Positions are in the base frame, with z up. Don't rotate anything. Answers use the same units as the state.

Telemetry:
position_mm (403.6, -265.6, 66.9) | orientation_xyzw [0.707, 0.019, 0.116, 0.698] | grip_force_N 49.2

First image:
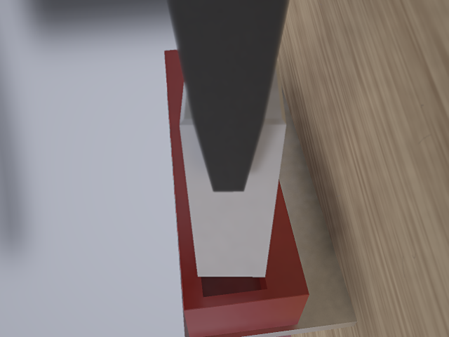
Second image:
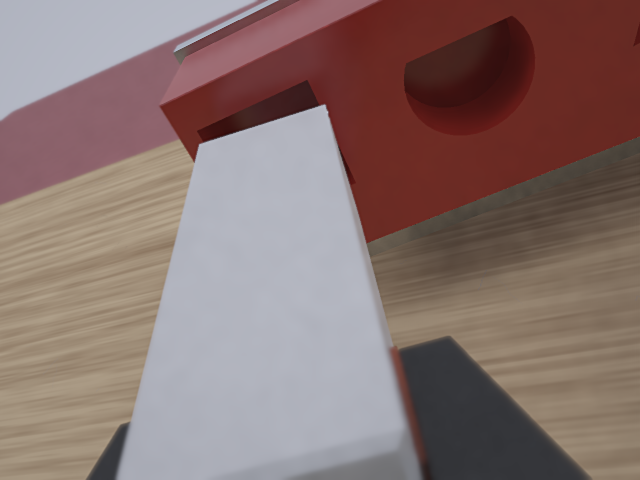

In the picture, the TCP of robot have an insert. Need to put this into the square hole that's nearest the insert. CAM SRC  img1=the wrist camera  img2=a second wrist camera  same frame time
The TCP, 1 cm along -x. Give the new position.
(393.6, -265.6, 66.9)
